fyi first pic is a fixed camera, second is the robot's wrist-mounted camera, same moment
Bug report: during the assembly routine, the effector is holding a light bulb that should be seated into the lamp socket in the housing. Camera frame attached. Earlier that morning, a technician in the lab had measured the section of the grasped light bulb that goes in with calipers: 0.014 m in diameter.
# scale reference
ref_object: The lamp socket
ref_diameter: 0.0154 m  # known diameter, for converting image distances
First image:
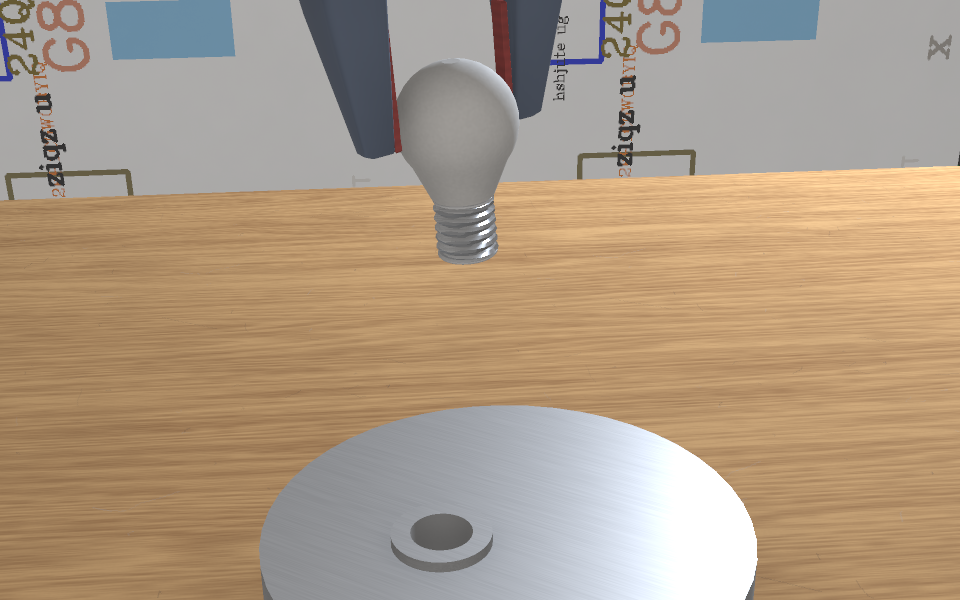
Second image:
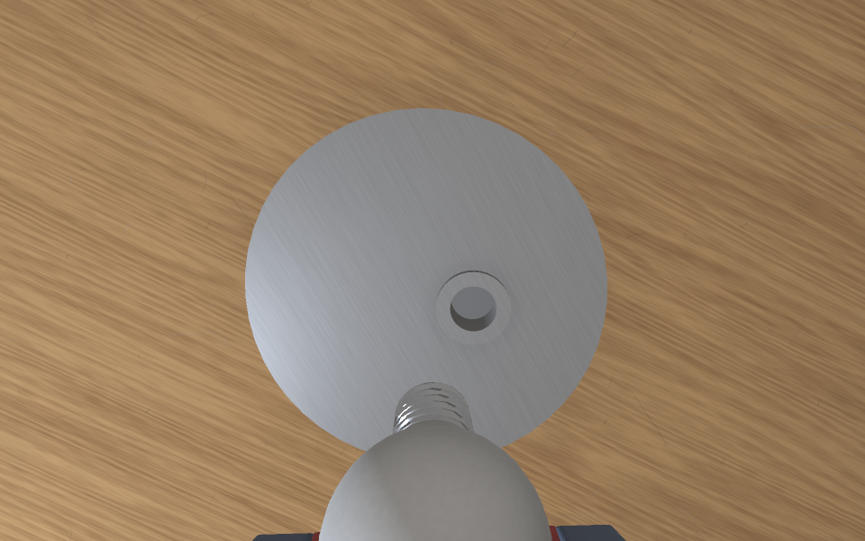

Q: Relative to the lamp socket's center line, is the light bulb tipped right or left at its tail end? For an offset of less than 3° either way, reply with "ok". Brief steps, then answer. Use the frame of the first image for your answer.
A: Leading end at (468, 252)
30 mm back along its center line: (456, 124)
If it were straight, that would be at (465, 122)
The difference has a component of 9.5 px left
At about 4.69 px/mm, that's 9.5 / 4.69 = 2.0 mm
Its tail end leans asin(2.0 / 30) = 4° that way, so its leading end points right
So: left
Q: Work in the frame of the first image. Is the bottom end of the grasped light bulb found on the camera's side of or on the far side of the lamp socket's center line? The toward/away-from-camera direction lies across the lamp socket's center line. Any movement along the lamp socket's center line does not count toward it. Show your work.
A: The first image: leading end at (468, 252), lamp socket at (441, 531)
The second image: leading end at (432, 415), lamp socket at (473, 309)
Let g be the gap along the axis, d the offset away from the first image's camera, and s the offset to the right in the first image
s ≈ 7.7 mm
In the first image it looks 61.0 mm out along the axis: 0.82 g + 0.57 d - 0.01 s = 61.0
In the second image it looks 18.6 mm out along the axis: 0.27 g + 0.79 d - 0.55 s = 18.6
Solving: g = 71.3 mm, d = 4.5 mm
So: far side
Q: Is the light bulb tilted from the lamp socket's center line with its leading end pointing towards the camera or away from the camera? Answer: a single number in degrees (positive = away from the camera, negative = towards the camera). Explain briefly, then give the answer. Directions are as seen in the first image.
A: If it were straight, the light bulb would be seen about 68° from end-on
It's seen about 66° from end-on
Its tail end leans 68 - 66 = 2° towards the camera, so its leading end points away from the camera
So: 2
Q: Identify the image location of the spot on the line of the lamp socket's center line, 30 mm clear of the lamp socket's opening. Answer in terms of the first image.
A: (438, 424)
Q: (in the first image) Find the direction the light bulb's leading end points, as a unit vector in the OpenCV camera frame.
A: [0.08, 0.90, 0.44]
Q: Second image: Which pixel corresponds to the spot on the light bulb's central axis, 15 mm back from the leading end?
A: (433, 466)
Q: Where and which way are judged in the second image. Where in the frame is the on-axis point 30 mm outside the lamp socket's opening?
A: (475, 339)
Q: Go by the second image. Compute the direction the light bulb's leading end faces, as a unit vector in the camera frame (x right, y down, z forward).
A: [-0.02, -0.19, 0.98]
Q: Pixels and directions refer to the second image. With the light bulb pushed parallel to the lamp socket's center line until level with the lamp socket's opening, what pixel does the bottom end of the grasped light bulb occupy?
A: (446, 309)
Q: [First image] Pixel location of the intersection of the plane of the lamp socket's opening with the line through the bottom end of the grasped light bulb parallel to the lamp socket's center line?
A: (472, 519)
